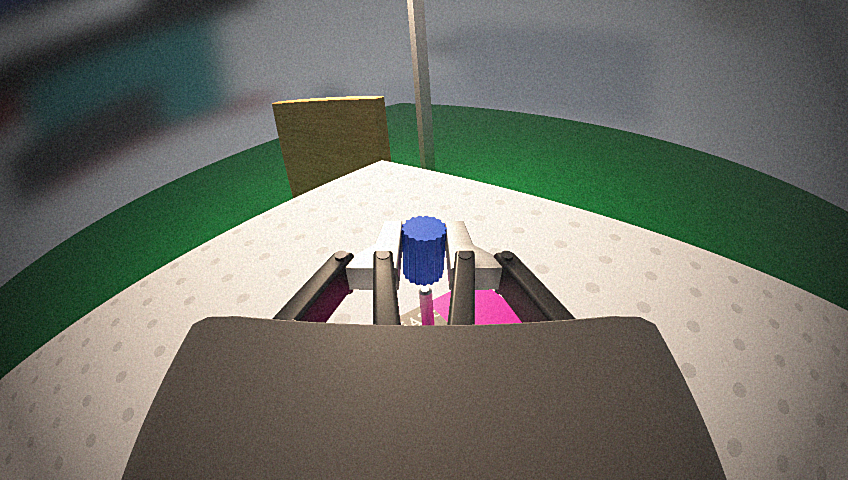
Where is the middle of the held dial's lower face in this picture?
(423,271)
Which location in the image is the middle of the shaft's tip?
(425,288)
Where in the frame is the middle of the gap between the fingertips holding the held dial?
(423,231)
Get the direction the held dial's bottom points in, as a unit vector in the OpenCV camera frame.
[-0.02, 0.80, 0.60]
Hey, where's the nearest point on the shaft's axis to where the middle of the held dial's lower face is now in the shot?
(423,269)
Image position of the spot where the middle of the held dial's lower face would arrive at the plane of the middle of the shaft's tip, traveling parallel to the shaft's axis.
(425,291)
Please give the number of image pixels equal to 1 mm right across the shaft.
2.1
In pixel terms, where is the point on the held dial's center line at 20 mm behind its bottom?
(424,235)
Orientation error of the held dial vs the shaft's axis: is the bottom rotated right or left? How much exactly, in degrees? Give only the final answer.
left, 5°
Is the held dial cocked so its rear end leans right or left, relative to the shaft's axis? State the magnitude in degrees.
right, 5°
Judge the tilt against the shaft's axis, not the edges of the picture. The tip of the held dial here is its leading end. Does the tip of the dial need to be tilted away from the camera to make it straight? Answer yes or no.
no
